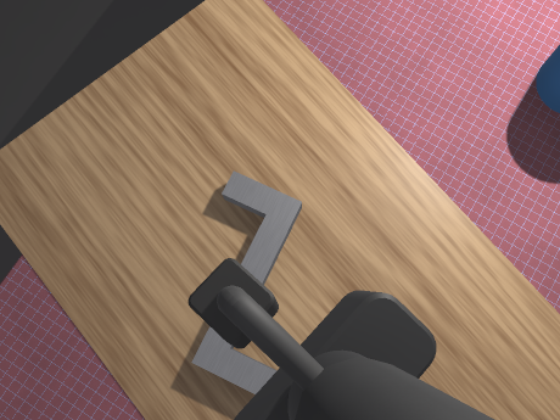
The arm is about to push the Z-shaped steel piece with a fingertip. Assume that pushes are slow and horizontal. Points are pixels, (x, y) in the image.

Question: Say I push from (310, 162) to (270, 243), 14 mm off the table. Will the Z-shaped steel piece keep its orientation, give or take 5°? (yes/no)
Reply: yes
